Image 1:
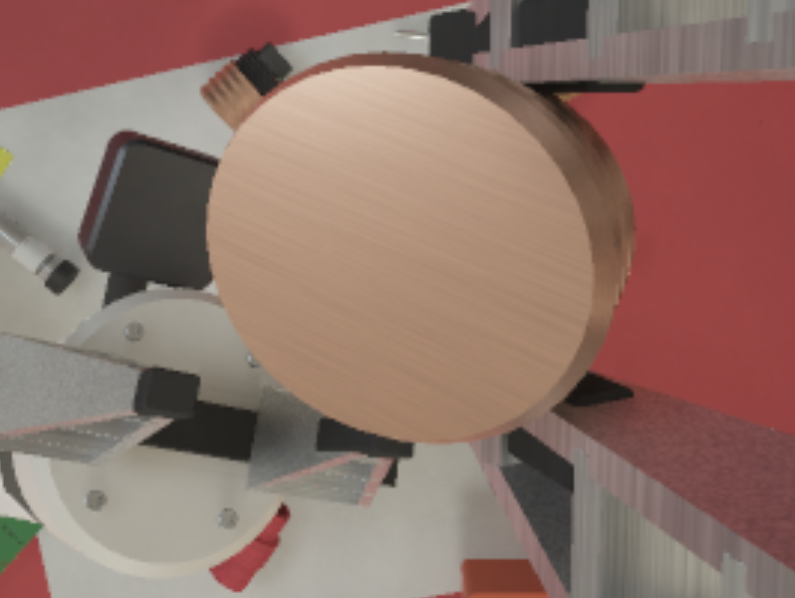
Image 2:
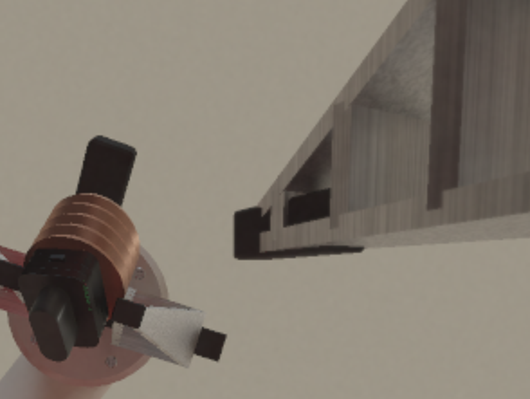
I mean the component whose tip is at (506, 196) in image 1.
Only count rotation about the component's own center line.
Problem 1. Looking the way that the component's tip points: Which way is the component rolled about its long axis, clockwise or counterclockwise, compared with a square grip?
Clockwise
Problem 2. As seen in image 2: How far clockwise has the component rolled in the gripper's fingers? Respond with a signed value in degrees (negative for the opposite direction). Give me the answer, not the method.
-18.7
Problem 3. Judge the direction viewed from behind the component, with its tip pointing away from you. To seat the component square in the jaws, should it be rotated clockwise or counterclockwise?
Counterclockwise
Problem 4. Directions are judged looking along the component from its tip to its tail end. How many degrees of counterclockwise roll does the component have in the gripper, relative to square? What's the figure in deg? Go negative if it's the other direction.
+18.7
